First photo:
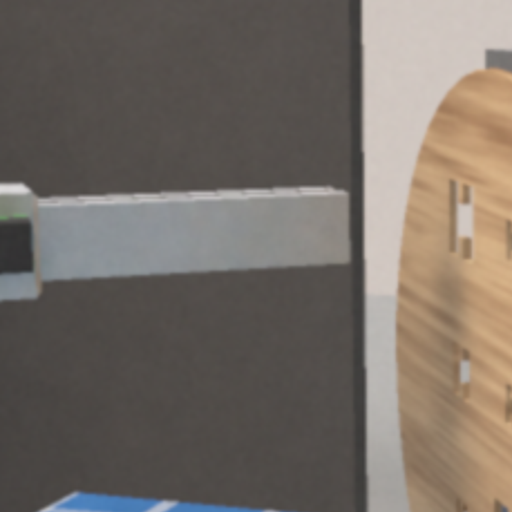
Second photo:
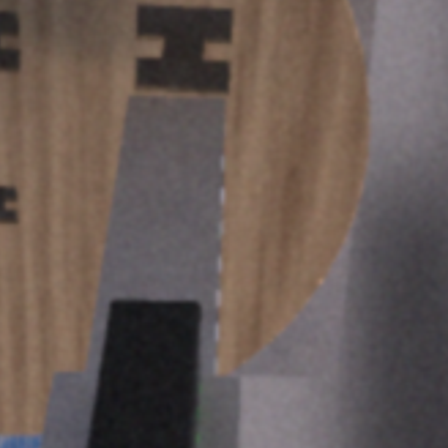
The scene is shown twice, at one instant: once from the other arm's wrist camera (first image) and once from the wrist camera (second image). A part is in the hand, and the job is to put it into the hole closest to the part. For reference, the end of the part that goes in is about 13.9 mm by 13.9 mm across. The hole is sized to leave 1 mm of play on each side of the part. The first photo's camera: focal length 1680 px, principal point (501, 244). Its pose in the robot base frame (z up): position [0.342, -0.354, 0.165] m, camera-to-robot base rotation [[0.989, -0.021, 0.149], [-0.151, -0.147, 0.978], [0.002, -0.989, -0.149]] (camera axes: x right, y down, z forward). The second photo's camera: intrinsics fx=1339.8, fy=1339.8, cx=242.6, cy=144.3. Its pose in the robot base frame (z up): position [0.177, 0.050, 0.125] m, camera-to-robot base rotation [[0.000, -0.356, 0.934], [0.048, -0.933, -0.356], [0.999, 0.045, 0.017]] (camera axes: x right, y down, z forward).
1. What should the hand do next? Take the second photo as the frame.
Shift the part 0.7 mm toward the viewer. Then push it straight in.
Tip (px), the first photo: (339, 224)
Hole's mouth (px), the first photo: (460, 220)
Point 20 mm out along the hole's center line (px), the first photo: (366, 224)
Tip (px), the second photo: (177, 137)
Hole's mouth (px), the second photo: (182, 50)
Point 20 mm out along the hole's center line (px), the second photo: (176, 112)
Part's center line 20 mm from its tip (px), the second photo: (169, 218)
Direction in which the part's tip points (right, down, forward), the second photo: [0.01, -0.55, 0.84]
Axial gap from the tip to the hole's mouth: 25.8 mm
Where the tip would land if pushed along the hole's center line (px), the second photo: (185, 54)
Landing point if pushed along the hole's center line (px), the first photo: (461, 218)
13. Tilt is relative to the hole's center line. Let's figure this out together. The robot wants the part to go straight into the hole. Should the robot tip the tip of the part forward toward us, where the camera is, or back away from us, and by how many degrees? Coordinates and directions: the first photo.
Forward toward us, 2 degrees.
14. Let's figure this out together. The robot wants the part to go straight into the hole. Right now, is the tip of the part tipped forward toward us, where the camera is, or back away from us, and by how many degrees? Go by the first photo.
Back away from us, 2 degrees.
